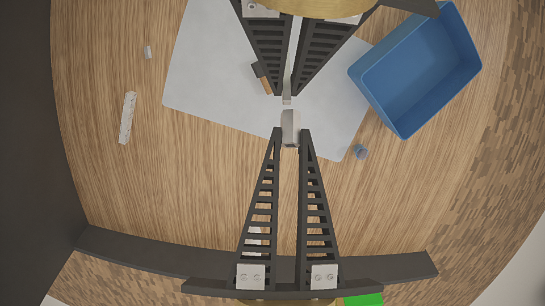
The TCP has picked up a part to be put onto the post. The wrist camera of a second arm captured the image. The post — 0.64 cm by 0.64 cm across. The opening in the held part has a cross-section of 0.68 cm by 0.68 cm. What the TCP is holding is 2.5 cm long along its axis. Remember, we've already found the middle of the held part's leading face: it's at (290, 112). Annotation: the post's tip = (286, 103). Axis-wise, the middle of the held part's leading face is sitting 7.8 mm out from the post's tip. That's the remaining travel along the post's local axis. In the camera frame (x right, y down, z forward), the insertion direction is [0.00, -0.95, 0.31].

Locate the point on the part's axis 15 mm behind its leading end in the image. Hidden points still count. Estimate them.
(290, 131)

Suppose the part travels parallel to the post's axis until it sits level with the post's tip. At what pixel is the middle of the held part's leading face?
(290, 103)

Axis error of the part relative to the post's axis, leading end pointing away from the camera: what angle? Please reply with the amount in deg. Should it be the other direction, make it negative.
-2

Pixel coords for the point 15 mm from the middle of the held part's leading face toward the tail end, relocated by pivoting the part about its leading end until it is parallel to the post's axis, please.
(291, 131)

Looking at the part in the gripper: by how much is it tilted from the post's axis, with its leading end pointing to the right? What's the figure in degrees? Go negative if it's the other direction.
+2

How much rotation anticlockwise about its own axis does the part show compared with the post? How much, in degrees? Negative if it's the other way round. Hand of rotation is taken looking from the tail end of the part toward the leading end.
+21

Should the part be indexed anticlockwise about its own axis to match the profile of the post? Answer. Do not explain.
no

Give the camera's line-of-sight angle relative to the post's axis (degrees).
61

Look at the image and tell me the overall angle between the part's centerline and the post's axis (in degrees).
3
